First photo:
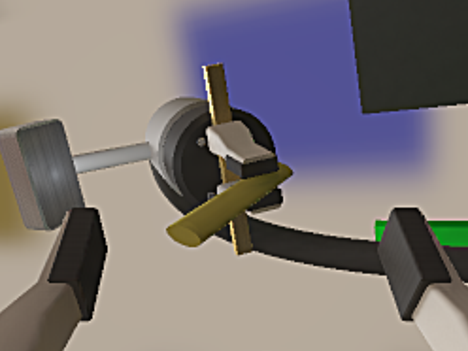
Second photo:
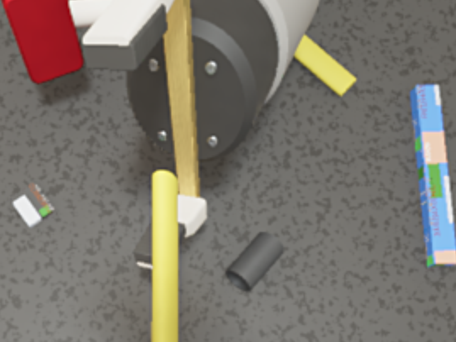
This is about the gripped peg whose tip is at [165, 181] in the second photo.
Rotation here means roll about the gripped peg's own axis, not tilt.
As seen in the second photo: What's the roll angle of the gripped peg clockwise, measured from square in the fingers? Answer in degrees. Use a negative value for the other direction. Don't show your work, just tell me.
-16

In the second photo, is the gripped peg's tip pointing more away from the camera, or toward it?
away

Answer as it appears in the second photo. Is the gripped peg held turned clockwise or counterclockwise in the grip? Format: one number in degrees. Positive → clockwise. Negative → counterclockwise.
-16

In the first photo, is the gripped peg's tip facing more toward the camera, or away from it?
toward

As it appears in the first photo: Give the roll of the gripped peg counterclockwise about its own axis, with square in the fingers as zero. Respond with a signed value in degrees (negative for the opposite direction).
-16
